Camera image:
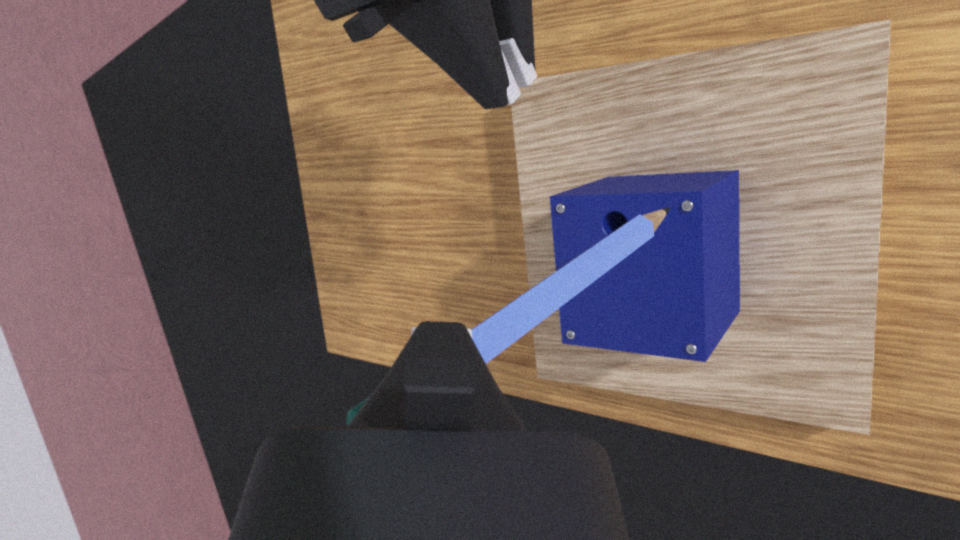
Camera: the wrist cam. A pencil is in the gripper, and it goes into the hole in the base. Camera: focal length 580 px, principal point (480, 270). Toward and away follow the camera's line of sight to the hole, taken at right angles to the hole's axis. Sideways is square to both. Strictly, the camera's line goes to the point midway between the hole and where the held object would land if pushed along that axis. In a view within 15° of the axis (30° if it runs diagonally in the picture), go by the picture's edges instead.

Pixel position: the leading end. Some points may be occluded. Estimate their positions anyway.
(668, 208)
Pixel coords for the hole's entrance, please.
(614, 224)
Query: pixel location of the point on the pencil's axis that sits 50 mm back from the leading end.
(594, 262)
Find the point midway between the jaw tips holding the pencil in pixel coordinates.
(440, 362)
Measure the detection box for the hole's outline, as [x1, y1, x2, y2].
[602, 211, 627, 237]
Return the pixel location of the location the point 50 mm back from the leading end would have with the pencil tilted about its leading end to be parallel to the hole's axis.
(617, 237)
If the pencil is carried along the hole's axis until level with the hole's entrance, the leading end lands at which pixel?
(684, 199)
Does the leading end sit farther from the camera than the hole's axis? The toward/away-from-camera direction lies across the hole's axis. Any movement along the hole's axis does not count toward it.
no
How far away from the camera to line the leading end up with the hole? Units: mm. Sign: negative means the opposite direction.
31.1
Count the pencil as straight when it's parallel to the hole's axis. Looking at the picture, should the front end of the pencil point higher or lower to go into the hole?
lower
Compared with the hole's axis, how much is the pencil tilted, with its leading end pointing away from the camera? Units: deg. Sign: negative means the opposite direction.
-13
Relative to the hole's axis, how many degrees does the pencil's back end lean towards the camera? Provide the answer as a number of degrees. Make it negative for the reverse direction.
-13
